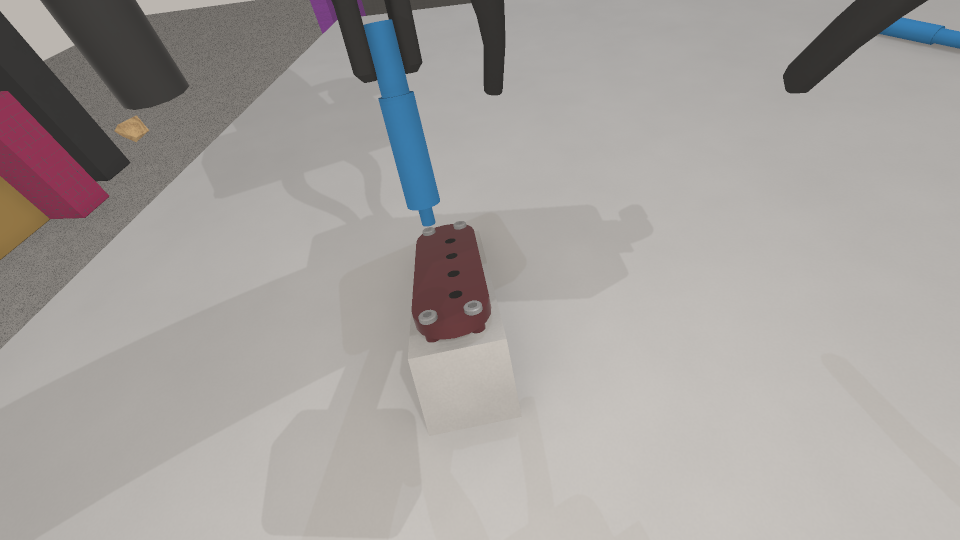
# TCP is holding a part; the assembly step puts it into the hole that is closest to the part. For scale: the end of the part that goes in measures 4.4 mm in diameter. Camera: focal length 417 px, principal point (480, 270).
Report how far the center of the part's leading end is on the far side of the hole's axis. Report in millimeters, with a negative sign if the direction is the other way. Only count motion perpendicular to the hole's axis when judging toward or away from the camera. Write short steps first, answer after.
Leading end at (429, 223), hole at (453, 273)
Gap along the axis ≈ 20.9 mm
Pushed straight in, it lands at (443, 278)
Its miss has a component of 2.6 px closer to the camera
Scale that way ≈ 1.39 px/mm
Offset = 2.6 / 1.39 = 1.9 mm
Final answer: -1.9
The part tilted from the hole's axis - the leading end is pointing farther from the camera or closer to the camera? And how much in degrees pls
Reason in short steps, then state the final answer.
If it were straight, the part would be seen about 69° from end-on
It's seen about 69° from end-on
Its rear end leans 69 - 69 = 0°
Final answer: 0°
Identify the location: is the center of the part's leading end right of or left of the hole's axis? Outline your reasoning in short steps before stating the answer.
Leading end at (429, 223), hole at (453, 273)
Gap along the axis ≈ 20.9 mm
Pushed straight in, it lands at (443, 278)
Its miss has a component of 11.4 px left
Scale that way ≈ 2.89 px/mm
Offset = 11.4 / 2.89 = 3.9 mm
Final answer: Left
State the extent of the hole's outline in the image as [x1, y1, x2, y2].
[447, 270, 459, 277]
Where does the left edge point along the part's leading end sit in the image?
(422, 225)
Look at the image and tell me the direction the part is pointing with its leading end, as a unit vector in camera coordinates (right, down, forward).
[0.17, 0.86, 0.49]
